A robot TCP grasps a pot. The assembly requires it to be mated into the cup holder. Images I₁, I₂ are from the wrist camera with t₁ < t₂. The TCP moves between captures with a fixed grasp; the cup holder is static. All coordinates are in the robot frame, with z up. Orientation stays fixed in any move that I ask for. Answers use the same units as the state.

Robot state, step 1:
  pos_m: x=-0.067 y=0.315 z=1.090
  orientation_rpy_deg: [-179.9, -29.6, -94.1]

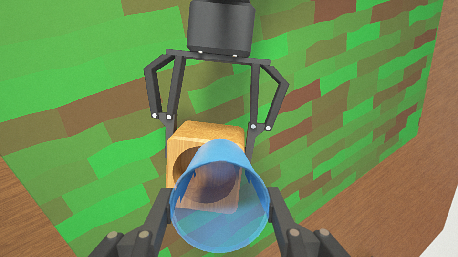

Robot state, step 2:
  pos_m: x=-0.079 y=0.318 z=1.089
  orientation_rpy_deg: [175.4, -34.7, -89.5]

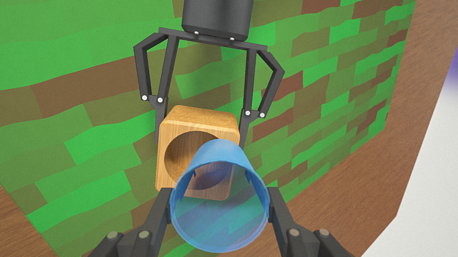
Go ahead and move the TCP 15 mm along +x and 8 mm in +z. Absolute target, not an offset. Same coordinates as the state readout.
x=-0.064 y=0.318 z=1.097
